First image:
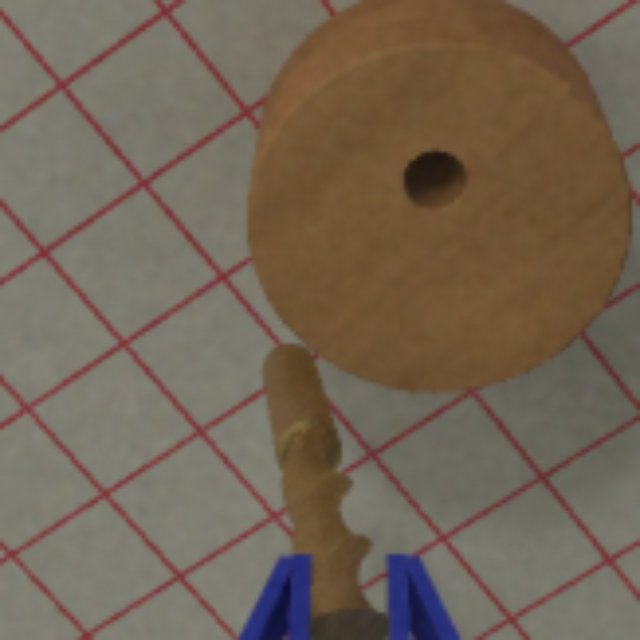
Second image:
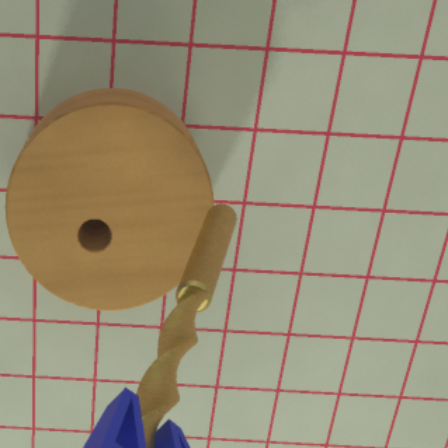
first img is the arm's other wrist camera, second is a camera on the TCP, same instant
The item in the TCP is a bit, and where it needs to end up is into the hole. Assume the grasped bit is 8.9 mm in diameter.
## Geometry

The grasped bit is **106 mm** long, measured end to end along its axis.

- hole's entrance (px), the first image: [435, 181]
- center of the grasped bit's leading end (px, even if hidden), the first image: [289, 369]
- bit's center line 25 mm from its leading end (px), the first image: [298, 409]
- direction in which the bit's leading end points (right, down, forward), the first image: [-0.09, -0.03, 1.00]
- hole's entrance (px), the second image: [94, 235]
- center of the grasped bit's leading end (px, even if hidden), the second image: [221, 217]
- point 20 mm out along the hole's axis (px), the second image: [92, 256]
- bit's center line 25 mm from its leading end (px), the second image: [208, 256]
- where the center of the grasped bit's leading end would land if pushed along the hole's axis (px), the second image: [218, 209]
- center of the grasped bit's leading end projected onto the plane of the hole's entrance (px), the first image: [290, 344]
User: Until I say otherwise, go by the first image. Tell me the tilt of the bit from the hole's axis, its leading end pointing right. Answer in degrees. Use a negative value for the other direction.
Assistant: -6
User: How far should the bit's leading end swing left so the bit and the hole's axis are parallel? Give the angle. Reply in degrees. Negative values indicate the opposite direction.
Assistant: -6
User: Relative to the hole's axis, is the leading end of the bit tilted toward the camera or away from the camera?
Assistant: away
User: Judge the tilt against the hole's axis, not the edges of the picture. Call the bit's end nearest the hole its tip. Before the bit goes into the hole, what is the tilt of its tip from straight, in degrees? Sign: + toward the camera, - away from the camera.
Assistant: -16°
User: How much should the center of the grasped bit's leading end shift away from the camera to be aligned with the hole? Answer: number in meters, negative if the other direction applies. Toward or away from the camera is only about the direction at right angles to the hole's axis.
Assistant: -0.0294
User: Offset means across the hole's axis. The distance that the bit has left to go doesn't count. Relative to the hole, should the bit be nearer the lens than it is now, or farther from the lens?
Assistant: Nearer
